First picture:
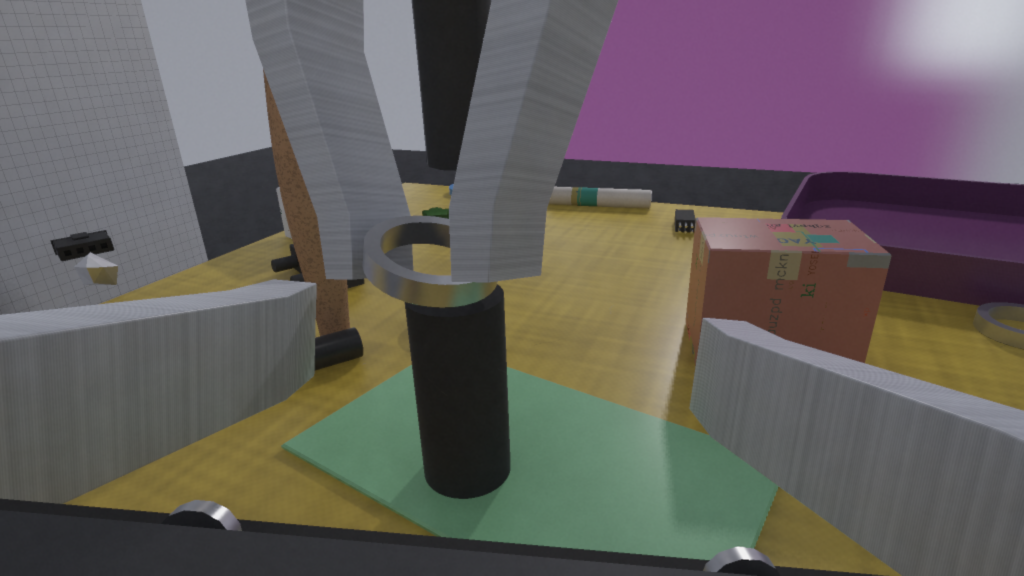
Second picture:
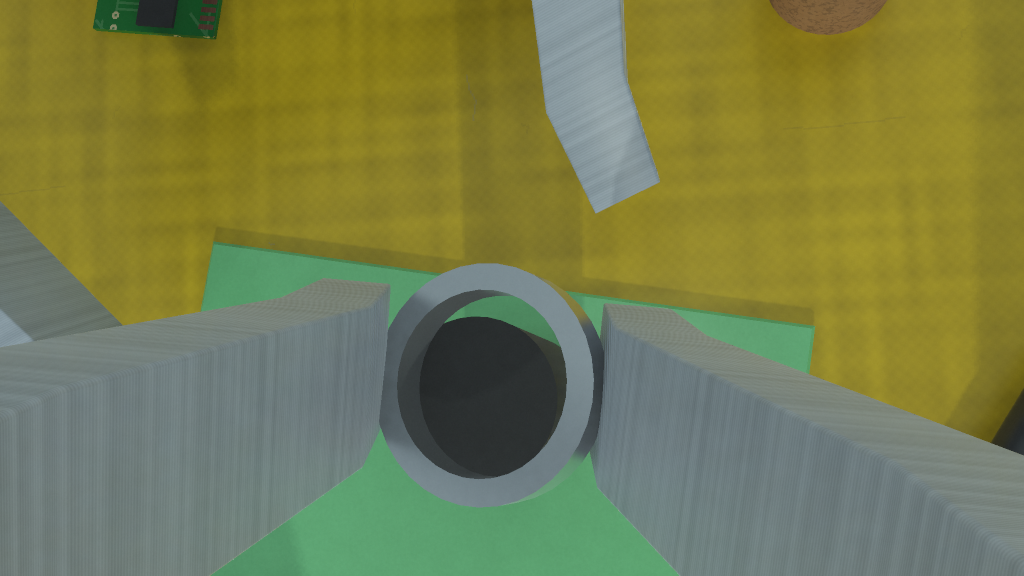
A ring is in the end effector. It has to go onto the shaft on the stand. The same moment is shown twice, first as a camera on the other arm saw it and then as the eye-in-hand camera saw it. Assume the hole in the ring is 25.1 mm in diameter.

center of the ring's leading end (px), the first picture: (431, 269)
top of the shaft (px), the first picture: (454, 295)
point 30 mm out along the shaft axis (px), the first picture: (445, 173)
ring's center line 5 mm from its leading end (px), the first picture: (434, 251)
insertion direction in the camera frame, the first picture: [0.02, 0.91, 0.41]
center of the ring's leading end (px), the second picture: (498, 385)
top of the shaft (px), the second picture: (475, 398)
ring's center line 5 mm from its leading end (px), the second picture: (482, 383)
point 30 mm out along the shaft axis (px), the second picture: (423, 402)
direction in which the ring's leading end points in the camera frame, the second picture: [0.41, 0.14, 0.90]
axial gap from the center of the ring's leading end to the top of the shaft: 6.8 mm
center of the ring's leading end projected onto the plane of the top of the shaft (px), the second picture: (506, 385)
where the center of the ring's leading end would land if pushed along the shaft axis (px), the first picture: (434, 295)
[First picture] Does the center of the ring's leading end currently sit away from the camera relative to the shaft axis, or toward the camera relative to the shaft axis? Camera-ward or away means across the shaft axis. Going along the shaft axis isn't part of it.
away
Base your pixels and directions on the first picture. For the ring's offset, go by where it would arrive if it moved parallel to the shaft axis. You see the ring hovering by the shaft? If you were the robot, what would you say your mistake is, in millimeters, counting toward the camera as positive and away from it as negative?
-0.9 mm
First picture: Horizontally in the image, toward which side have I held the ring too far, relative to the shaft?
The left.
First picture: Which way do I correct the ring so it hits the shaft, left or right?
right
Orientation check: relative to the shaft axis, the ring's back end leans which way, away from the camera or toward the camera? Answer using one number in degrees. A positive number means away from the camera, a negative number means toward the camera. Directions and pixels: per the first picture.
-10.5
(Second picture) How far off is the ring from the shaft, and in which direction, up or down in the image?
2.0 mm up
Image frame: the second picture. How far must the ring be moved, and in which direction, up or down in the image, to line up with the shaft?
2.0 mm down
